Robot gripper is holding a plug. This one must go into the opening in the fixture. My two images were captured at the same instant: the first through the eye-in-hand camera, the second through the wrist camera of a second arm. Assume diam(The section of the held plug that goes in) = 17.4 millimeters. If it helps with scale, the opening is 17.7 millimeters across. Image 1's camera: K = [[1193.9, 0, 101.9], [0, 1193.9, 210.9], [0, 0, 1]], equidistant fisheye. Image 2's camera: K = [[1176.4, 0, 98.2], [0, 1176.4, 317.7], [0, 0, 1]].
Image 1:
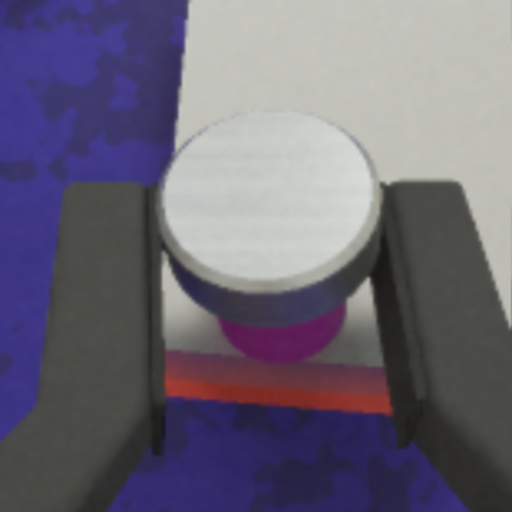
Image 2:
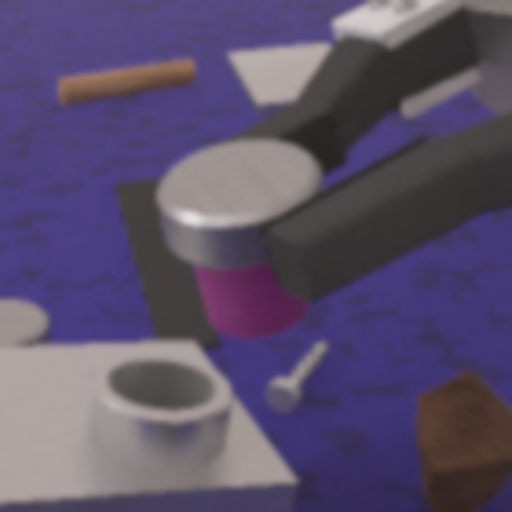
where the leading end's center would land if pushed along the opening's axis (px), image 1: (280, 326)
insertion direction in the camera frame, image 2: [-0.08, 0.91, 0.41]
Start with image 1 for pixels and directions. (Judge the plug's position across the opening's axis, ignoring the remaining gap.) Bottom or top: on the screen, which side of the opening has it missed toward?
bottom
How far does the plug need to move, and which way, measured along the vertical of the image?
15 mm toward the top
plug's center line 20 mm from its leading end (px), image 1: (270, 212)
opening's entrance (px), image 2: (162, 384)
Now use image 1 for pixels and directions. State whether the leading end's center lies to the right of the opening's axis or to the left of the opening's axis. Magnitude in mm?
left, 1 mm
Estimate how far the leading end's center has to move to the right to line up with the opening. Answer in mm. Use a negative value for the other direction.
1
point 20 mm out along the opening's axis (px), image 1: (288, 173)
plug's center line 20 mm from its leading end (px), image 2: (240, 199)
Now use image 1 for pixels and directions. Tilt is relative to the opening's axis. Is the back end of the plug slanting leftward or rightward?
It slants leftward.
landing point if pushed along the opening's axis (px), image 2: (246, 379)
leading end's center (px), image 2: (257, 307)
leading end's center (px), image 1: (281, 306)
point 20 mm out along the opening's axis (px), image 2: (175, 268)
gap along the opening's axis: 13 mm
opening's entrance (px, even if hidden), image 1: (285, 219)
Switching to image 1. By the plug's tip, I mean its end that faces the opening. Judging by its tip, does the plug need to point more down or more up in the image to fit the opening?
up
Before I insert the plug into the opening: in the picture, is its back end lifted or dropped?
Lifted
